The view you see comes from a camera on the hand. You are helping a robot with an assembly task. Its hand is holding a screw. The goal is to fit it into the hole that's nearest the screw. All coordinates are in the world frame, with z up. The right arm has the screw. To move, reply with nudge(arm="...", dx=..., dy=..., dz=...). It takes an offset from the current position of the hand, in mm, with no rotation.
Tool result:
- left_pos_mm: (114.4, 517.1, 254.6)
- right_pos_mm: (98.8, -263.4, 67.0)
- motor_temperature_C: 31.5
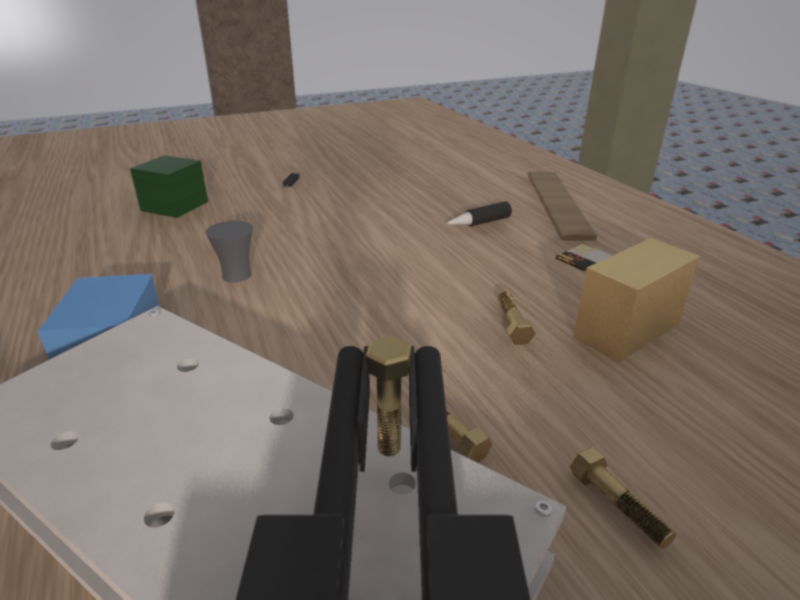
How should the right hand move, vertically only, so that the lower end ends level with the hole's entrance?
nudge(arm="right", dx=0.0, dy=0.0, dz=-8.0)
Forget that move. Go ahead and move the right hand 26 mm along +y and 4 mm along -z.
nudge(arm="right", dx=0.0, dy=26.0, dz=-4.0)
